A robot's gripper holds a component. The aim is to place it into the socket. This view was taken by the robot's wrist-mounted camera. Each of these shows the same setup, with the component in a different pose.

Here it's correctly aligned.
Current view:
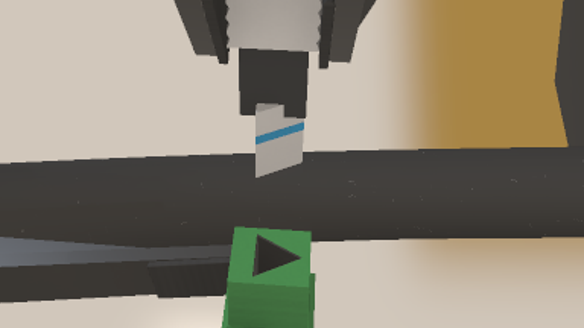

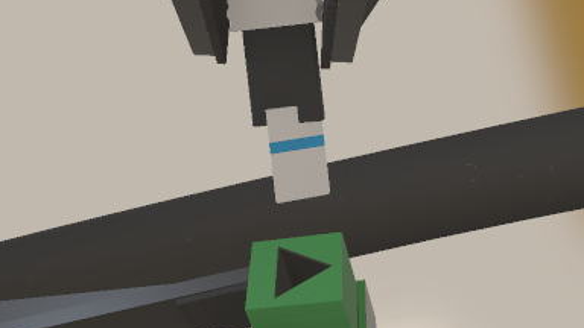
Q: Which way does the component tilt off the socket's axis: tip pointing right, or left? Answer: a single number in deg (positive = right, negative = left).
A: -12

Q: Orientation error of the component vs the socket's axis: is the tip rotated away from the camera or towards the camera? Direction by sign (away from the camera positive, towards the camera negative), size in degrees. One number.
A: -31

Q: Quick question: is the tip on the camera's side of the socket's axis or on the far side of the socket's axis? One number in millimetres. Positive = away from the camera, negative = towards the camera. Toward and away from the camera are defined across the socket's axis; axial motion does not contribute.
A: 5.1

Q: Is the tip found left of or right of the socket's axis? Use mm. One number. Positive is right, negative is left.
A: 4.5
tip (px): (297, 196)
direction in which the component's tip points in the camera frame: [0.11, 0.99, -0.02]

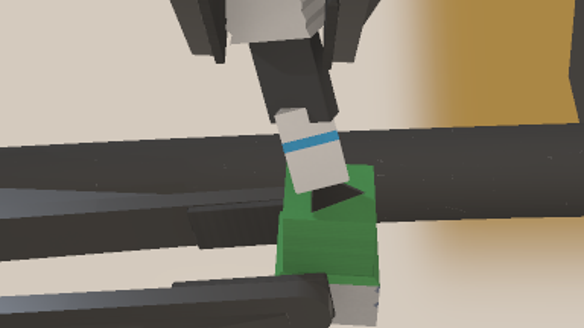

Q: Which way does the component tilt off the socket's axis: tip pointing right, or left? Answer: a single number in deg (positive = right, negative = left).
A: 15

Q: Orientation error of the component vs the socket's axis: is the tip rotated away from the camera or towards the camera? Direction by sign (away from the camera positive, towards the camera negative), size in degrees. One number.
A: -15

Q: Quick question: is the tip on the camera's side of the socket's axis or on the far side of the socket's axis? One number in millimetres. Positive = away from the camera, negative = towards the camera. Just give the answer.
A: -1.0

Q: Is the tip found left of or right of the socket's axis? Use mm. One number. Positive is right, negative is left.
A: -1.6
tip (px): (321, 180)
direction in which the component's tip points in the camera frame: [0.26, 0.93, 0.26]

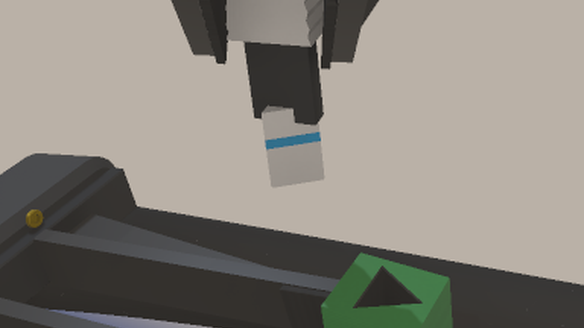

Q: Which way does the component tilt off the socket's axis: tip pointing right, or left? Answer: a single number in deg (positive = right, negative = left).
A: -1

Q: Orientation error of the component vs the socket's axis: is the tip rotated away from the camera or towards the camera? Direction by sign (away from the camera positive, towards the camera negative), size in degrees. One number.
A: 1

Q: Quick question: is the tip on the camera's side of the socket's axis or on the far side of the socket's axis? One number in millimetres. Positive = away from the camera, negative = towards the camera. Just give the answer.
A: 20.7

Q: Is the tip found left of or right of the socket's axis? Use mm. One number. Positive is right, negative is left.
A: -13.5
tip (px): (295, 175)
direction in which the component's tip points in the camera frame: [0.12, 0.92, 0.38]

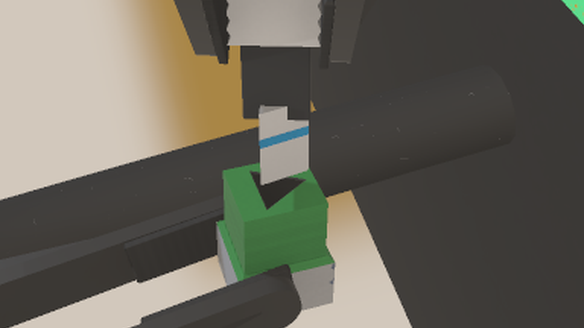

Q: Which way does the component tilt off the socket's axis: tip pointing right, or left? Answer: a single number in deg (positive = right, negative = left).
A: 1

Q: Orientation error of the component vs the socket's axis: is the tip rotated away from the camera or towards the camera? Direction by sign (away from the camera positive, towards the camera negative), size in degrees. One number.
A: -3

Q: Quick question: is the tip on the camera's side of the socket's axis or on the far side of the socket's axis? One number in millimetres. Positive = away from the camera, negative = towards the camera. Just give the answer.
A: -1.4

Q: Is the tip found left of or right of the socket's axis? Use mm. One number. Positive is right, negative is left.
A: 0.7
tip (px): (278, 169)
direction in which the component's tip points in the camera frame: [0.03, 0.89, 0.46]

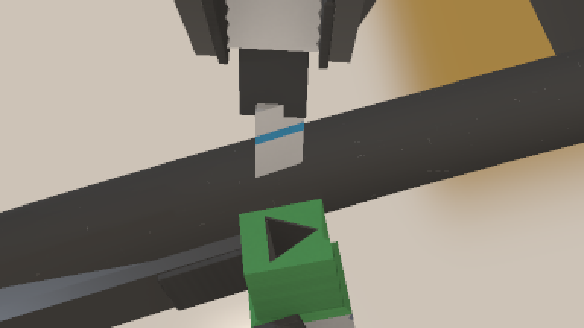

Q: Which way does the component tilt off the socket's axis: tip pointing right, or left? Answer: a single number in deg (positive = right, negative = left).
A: -11

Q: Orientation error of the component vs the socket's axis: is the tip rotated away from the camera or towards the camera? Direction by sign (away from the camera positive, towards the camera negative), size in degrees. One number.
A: 0

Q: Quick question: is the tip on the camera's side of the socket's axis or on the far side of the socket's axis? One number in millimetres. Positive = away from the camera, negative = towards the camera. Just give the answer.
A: 9.4
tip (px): (272, 161)
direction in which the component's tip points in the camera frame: [0.00, 0.84, 0.54]

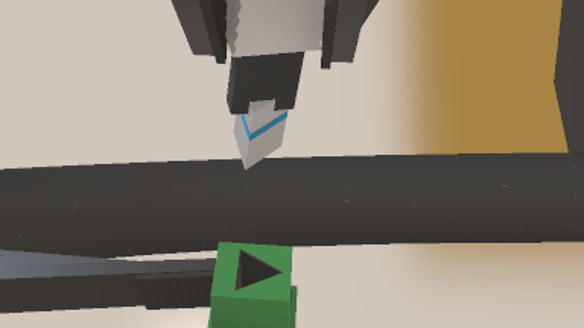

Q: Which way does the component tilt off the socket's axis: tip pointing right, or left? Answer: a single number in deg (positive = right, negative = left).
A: -6

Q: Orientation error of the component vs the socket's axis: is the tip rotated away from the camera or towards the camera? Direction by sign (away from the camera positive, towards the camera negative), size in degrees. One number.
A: 6

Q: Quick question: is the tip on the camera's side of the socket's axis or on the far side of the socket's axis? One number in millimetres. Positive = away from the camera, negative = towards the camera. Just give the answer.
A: 0.1

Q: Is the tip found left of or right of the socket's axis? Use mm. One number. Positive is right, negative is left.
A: 0.0
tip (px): (253, 150)
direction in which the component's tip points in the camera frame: [-0.10, 0.78, 0.62]

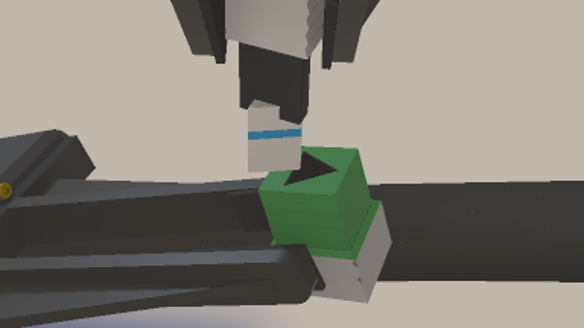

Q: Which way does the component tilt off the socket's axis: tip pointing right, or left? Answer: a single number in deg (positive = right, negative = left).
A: -14

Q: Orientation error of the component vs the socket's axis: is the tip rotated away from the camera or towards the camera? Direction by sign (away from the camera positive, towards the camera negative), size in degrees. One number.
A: 10

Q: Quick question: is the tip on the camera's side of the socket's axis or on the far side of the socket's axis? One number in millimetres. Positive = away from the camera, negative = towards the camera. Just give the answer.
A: -6.5

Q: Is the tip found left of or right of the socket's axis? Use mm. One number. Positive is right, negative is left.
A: -6.5
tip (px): (272, 161)
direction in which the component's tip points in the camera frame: [0.00, 0.84, 0.54]
